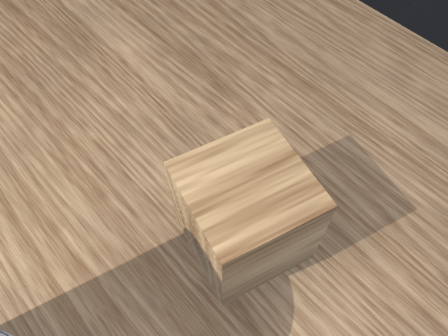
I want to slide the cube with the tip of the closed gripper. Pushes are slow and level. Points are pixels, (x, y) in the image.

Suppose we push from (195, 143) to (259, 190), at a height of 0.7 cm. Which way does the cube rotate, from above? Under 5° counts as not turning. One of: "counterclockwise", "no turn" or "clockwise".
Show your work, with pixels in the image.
In the image, it goes mostly right.
The center of mass is at (245, 213). Projected to the push's height, it's at (243, 232).
The push's line passes above the center of mass.
Pushing right, above the center of mass, turns it clockwise.
Answer: clockwise
